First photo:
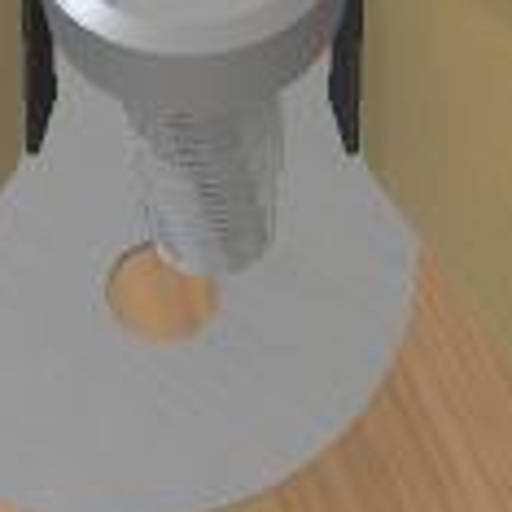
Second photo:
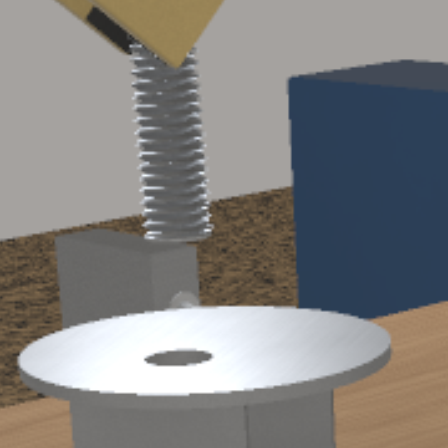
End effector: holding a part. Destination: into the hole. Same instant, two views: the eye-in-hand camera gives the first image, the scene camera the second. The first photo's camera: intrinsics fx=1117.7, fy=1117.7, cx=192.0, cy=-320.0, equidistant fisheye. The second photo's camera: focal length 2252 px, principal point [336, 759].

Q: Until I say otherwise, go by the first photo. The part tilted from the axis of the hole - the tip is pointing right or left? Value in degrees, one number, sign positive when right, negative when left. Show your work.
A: Tip at [212, 220]
50 mm back along its center line: [200, 63]
If it were straight, that would be at [218, 63]
The difference has a component of 18.0 px left
At about 8.77 px/mm, that's 18.0 / 8.77 = 2.1 mm
Its rear end leans asin(2.1 / 50) = 2° that way, so its tip points right
Final answer: 2
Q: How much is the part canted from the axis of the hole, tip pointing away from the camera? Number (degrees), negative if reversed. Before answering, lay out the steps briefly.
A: If it were straight, the part would be seen about 21° from end-on
It's seen about 21° from end-on
Its rear end leans 21 - 21 = 0°
Final answer: 0
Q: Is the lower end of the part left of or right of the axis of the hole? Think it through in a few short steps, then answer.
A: Tip at [212, 220], hole at [163, 289]
Gap along the axis ≈ 36.3 mm
Pushed straight in, it lands at [209, 291]
Its miss has a component of 45.8 px right
Scale that way ≈ 5.61 px/mm
Offset = 45.8 / 5.61 = 8.2 mm
Final answer: Right
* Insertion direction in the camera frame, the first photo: [0.00, 0.76, 0.66]
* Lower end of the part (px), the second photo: [178, 238]
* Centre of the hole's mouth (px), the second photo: [178, 357]
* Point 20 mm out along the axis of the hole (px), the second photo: [174, 290]
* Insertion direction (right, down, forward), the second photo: [0.04, 0.92, 0.40]
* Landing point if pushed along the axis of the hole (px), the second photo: [187, 363]
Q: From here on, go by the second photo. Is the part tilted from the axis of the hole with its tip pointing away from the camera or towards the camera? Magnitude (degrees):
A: Towards, 2 degrees
